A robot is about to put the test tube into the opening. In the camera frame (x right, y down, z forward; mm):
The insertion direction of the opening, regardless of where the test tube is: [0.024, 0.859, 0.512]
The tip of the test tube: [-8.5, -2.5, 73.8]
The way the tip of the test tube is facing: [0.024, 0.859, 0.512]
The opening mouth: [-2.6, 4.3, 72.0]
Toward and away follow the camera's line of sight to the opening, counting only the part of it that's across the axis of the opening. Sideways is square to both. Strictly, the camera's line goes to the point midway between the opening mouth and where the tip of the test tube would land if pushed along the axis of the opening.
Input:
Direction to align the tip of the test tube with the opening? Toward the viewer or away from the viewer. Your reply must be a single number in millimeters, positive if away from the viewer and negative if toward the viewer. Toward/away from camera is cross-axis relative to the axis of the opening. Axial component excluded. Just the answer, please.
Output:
-5.6

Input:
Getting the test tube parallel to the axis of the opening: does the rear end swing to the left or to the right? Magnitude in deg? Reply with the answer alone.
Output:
0°

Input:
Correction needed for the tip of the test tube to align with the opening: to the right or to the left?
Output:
Right
